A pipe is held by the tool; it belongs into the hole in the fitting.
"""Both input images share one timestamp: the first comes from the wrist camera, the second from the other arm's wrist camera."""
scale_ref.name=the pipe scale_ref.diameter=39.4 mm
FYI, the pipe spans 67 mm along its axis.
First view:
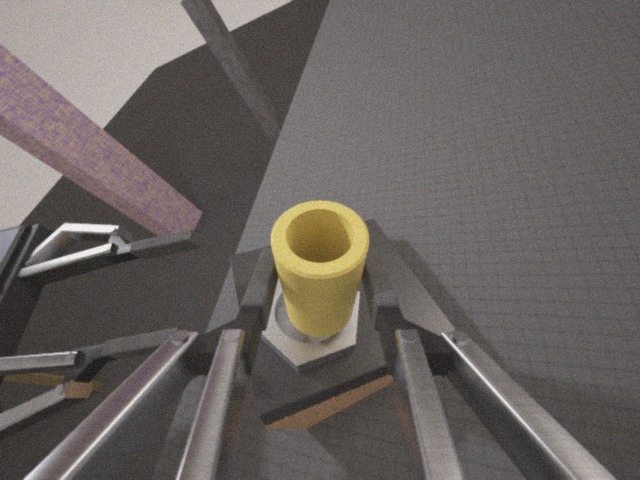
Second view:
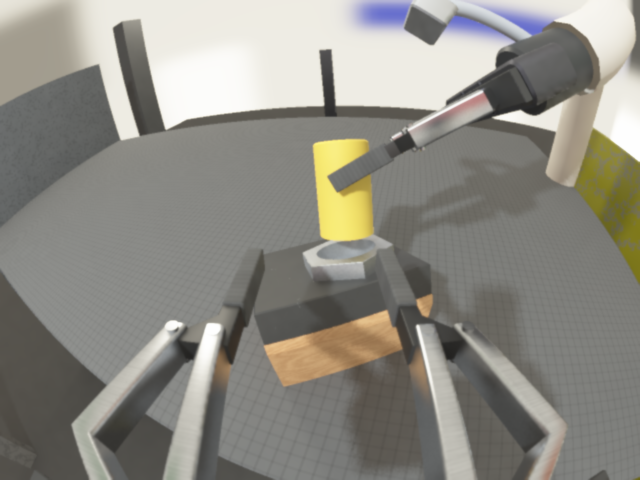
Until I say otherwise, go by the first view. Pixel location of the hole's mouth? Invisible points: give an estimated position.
(309, 308)

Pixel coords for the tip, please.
(320, 303)

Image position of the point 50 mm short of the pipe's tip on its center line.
(320, 257)

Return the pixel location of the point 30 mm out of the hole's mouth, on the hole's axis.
(308, 280)

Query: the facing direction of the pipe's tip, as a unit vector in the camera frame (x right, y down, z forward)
[0.00, 0.60, 0.80]

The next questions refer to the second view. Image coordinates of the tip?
(347, 233)

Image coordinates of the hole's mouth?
(345, 248)

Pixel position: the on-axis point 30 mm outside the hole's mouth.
(338, 208)

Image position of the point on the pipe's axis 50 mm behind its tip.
(342, 165)

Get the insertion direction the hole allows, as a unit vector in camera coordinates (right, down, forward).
[0.19, 0.95, 0.25]

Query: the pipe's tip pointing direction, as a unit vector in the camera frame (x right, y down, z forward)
[0.08, 0.96, 0.27]

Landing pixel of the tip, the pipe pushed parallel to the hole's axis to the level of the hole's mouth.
(349, 245)

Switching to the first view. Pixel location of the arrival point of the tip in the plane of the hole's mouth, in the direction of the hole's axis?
(320, 311)

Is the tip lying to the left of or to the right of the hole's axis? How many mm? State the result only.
Right, 6 mm

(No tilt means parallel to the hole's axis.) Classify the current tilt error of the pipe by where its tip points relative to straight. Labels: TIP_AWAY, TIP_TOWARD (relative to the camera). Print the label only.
TIP_AWAY

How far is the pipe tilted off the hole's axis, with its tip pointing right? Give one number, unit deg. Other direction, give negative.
0

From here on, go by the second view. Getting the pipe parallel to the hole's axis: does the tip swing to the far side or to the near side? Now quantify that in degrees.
0 degrees

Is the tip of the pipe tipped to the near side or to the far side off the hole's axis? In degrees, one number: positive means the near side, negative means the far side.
0
